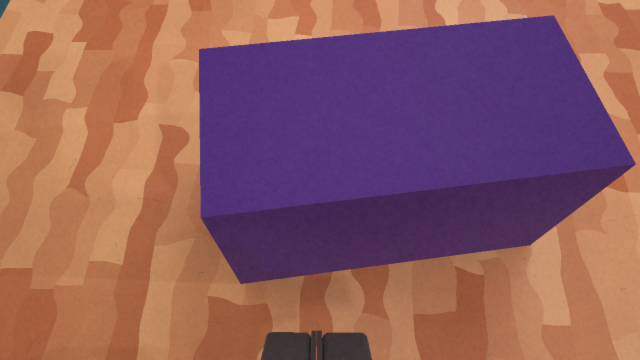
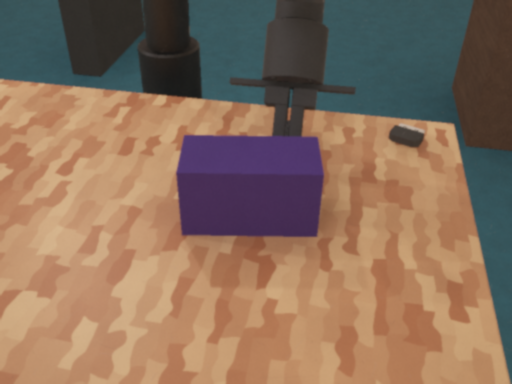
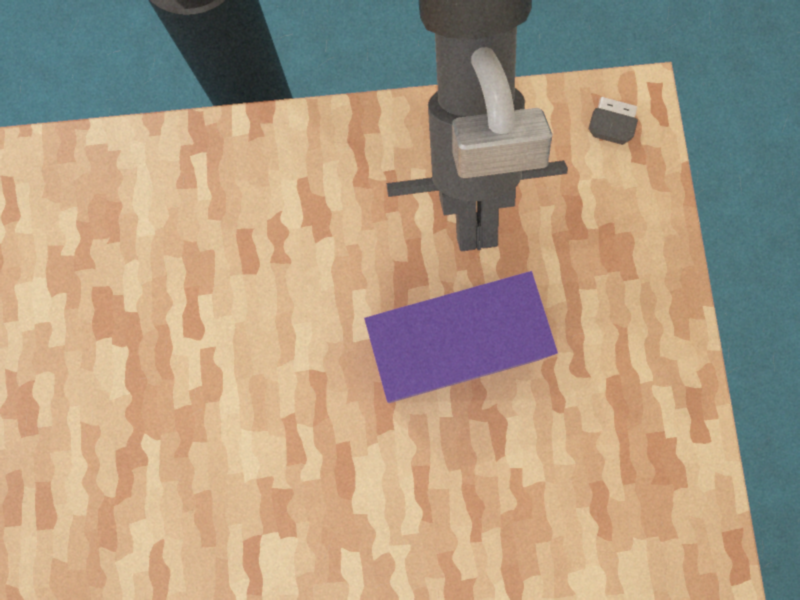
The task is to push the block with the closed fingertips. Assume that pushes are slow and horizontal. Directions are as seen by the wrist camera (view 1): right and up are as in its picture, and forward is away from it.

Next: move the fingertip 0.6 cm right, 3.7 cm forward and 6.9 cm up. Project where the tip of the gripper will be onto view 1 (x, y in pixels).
(332, 133)

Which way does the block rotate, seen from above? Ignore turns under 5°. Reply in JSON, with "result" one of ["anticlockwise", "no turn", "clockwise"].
{"result": "clockwise"}

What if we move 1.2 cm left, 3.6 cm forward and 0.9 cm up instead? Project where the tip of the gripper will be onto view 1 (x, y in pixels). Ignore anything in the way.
(283, 296)
